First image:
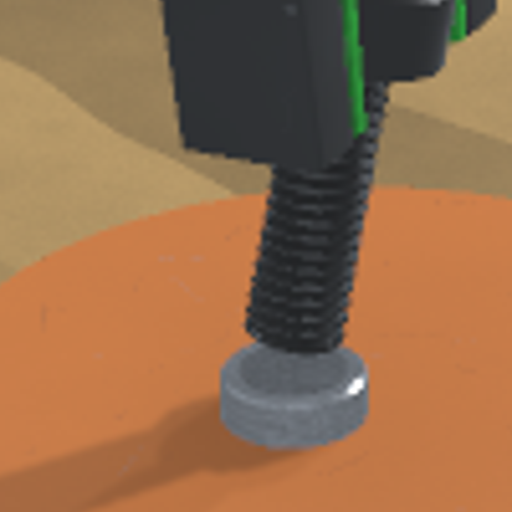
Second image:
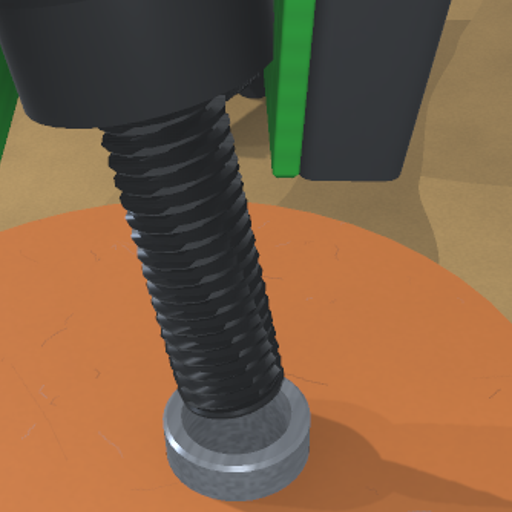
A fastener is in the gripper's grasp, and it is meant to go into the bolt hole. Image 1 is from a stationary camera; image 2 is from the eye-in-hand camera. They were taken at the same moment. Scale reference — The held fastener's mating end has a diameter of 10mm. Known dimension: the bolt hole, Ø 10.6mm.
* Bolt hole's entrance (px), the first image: (293, 369)
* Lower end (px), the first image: (293, 334)
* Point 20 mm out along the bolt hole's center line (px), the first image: (290, 181)
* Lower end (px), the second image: (232, 387)
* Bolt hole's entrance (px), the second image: (236, 412)
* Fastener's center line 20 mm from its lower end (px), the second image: (181, 191)
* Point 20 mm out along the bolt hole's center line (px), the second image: (228, 238)
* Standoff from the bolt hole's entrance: 0.36 cm
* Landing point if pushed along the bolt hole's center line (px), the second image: (233, 413)
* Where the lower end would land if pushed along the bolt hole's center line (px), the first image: (293, 367)

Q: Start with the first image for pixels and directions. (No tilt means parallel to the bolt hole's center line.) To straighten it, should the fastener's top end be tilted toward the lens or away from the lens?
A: Toward the lens, 5.1 degrees.

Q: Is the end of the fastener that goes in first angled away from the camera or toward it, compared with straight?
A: toward

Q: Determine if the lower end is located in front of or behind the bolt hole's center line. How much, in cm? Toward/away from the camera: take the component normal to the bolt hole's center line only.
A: 0.03 cm behind

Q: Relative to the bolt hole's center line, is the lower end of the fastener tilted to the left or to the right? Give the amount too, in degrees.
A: 10.3° left

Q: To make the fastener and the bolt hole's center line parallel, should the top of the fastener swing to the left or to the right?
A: Left

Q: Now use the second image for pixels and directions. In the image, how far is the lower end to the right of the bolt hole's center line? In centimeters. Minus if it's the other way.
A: -0.02
